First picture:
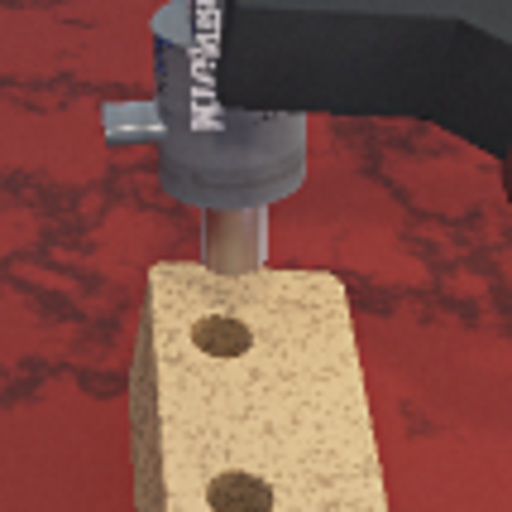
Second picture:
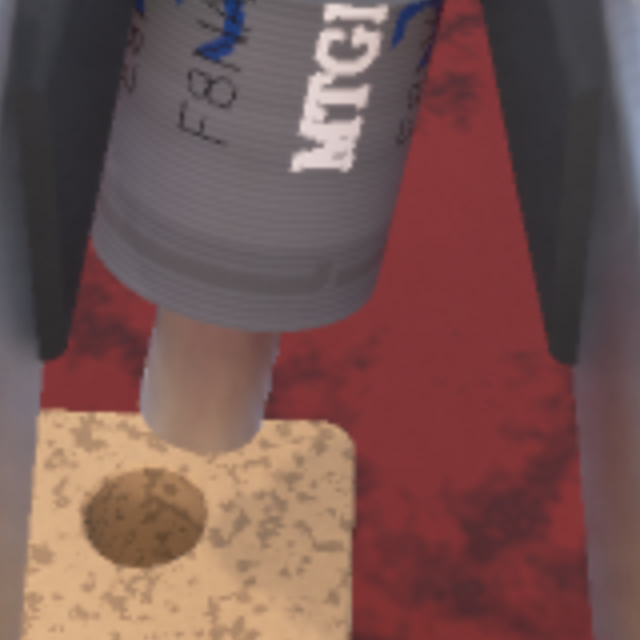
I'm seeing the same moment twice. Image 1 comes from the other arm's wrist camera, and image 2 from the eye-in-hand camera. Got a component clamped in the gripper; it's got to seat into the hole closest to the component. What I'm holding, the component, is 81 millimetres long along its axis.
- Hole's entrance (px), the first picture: x=221, y=334
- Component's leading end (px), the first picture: x=233, y=261
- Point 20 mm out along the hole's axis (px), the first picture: x=245, y=237
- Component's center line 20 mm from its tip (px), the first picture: x=231, y=142
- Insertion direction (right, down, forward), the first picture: [-0.05, 0.69, 0.72]
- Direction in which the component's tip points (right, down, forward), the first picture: [0.12, 0.81, 0.57]
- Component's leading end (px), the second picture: x=199, y=415
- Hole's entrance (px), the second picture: x=146, y=513
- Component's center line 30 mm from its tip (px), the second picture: x=273, y=61
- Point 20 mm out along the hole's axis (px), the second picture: x=134, y=322
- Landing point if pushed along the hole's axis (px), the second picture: x=203, y=518
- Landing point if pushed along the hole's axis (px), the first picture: x=220, y=314
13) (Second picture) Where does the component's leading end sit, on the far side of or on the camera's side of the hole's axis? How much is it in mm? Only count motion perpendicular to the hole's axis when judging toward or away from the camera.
Camera's side, 1.0 mm
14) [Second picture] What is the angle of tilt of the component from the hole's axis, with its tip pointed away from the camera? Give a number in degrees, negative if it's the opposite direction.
-9
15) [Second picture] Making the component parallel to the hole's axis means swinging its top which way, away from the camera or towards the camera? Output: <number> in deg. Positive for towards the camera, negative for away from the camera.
9
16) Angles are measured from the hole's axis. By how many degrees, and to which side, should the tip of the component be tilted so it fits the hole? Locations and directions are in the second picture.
12° to the right
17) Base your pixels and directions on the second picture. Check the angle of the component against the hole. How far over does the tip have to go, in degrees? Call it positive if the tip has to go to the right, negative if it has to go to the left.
+12°
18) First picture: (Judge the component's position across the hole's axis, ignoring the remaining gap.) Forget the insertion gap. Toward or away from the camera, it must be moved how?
Toward the camera
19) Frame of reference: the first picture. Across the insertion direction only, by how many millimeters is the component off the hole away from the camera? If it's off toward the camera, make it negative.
+4.6 mm
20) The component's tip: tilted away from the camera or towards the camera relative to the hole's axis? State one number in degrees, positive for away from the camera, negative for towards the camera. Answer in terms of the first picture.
-8
